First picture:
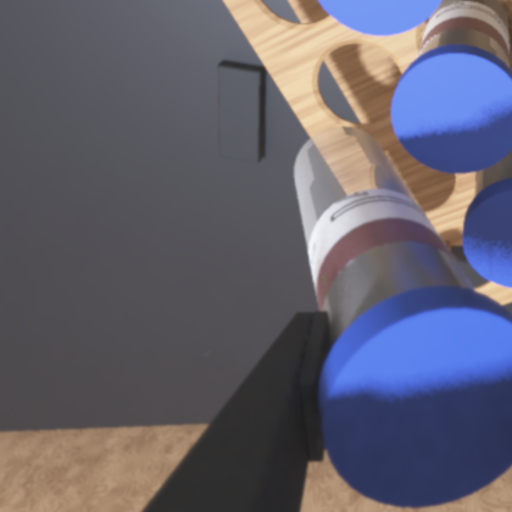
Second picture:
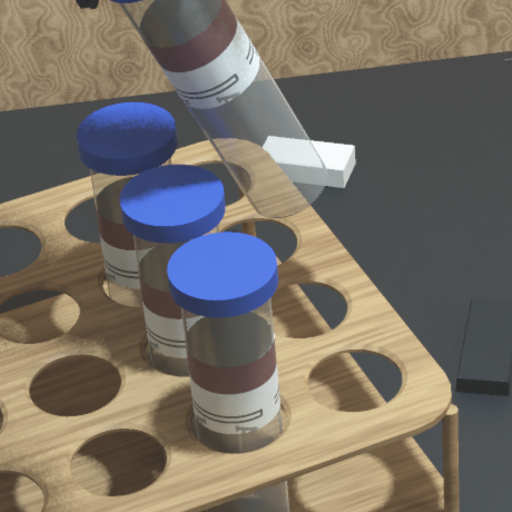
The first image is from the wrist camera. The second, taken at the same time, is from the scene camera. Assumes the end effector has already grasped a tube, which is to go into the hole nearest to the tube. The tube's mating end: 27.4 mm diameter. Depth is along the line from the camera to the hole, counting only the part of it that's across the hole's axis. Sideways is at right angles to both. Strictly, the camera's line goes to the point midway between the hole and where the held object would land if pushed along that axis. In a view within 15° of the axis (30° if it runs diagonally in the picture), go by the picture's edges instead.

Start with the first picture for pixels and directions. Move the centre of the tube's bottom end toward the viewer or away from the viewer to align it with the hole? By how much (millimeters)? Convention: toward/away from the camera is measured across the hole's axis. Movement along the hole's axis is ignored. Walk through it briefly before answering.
The first picture: leading end at [341, 170], hole at [359, 86]
The second picture: leading end at [289, 187], hole at [302, 306]
Let g be the gap along the axis, d the offset away from the first picture's camera, and s the offset to the right in the first picture
s ≈ 5.3 mm
In the first picture it looks 24.6 mm out along the axis: 0.42 g + 0.91 d - 0.02 s = 24.6
In the second picture it looks 39.1 mm out along the axis: 0.77 g + 0.55 d + 0.31 s = 39.1
Solving: g = 43.6 mm, d = 7.0 mm
Answer: Toward, 7.0 mm

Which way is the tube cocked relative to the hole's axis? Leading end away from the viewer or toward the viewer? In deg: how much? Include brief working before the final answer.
Leading end at [341, 170]
50 mm back along its center line: [368, 238]
If it were straight, that would be at [296, 277]
The difference has a component of 53.0 px toward the viewer
At about 3.48 px/mm, that's 53.0 / 3.48 = 15.2 mm
Its rear end leans asin(15.2 / 50) = 18° that way, so its leading end points away from the viewer
Answer: Away, 18 deg

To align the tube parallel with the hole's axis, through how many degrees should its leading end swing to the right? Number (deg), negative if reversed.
13
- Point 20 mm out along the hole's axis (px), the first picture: [348, 110]
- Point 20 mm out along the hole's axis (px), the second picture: [298, 259]
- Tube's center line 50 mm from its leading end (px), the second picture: [225, 85]
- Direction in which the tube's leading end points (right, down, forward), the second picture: [0.43, 0.59, 0.68]
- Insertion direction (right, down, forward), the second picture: [0.10, 0.77, 0.63]
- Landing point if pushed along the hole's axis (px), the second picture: [297, 289]
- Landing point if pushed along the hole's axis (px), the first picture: [366, 110]

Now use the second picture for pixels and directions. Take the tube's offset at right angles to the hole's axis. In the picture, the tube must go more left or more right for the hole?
More right

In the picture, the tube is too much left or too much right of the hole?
Too much left
